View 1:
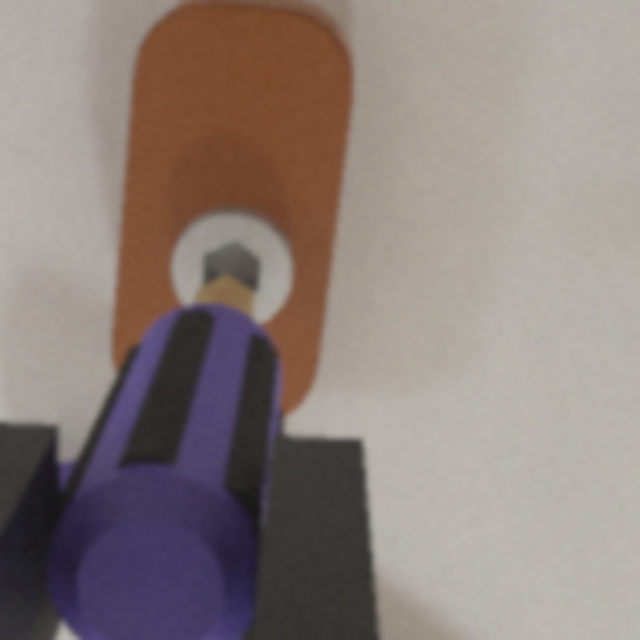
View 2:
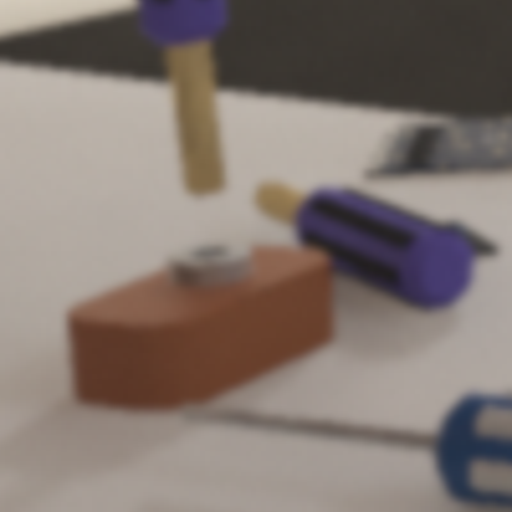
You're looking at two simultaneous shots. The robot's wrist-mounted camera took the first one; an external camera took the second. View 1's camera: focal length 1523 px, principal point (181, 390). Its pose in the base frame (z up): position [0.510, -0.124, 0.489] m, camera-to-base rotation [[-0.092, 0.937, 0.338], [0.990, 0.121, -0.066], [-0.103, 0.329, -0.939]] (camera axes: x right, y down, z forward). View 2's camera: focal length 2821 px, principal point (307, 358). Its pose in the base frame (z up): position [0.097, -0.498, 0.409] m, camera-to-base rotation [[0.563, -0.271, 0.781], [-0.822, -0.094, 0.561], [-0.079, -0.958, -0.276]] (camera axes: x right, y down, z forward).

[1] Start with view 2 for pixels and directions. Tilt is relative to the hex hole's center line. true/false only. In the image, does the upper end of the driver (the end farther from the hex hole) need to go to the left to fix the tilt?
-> false
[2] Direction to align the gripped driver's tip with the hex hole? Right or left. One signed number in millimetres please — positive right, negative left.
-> -0.6
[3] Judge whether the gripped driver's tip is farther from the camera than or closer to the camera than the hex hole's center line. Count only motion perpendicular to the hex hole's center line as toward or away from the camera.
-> Farther
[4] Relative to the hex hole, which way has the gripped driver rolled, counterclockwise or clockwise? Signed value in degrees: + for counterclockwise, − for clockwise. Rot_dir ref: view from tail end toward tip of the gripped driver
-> 4
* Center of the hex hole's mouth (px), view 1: (231, 272)
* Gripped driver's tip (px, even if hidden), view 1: (225, 305)
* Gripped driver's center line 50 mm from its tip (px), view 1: (198, 407)
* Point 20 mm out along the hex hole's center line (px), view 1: (221, 309)
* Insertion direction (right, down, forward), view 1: [0.10, -0.33, 0.94]
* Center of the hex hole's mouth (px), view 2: (208, 252)
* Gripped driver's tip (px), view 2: (206, 191)
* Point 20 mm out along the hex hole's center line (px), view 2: (200, 162)
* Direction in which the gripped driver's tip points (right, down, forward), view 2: [0.11, 0.94, 0.31]
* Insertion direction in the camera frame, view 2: [0.08, 0.96, 0.28]
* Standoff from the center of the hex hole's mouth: 13.2 mm
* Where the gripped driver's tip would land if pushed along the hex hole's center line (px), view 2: (211, 250)
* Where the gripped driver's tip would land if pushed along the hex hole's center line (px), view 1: (232, 281)
